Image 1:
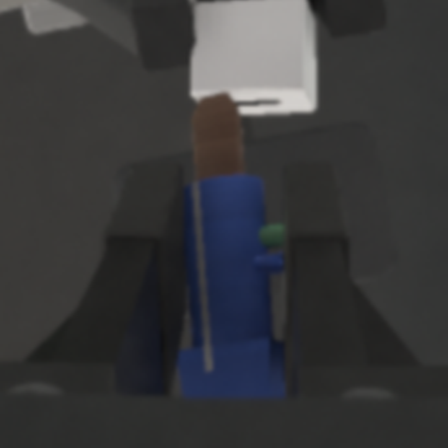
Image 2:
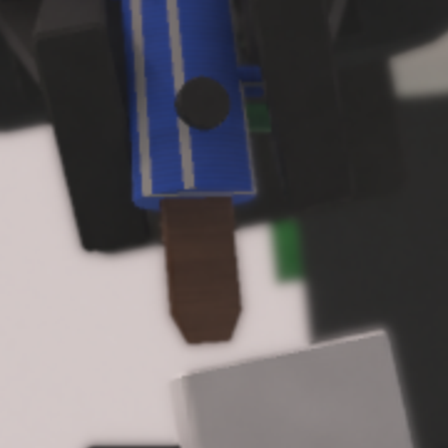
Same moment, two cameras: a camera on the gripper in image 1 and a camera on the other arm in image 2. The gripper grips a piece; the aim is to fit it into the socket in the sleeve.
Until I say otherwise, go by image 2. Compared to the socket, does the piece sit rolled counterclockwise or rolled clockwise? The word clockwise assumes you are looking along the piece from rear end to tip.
counterclockwise
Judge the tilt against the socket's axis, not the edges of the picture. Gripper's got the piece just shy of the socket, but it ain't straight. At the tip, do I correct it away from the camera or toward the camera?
Away
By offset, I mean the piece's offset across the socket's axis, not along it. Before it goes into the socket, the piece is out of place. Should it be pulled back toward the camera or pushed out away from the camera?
Pulled back
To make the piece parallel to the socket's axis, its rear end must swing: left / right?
left
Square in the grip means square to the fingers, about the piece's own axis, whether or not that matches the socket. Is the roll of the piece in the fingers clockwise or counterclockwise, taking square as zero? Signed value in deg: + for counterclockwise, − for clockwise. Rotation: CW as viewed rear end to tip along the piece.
22
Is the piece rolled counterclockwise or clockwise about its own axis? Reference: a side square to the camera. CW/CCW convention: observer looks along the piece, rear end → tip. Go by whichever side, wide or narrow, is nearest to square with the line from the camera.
counterclockwise
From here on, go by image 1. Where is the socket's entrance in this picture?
(254, 103)
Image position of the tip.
(214, 95)
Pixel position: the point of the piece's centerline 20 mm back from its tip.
(224, 236)
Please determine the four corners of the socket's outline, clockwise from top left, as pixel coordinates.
(229, 102), (277, 99), (279, 103), (232, 106)
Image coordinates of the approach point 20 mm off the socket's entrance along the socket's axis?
(253, 237)
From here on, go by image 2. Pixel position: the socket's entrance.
(273, 353)
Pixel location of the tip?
(209, 344)
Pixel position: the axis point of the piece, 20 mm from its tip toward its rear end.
(189, 129)
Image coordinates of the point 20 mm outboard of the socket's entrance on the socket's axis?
(226, 116)
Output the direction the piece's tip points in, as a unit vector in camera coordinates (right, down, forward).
[0.12, 0.94, -0.32]
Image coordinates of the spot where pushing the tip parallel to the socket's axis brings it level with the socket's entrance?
(214, 368)
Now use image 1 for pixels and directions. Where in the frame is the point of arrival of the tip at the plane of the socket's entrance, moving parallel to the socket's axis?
(214, 80)
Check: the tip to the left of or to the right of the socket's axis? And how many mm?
6 mm left
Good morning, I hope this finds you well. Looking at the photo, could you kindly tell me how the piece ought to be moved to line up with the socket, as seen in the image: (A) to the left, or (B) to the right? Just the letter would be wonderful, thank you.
B
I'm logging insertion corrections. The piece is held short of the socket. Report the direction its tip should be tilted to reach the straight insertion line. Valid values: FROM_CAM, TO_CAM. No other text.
TO_CAM
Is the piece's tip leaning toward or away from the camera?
It's leaning away from the camera.
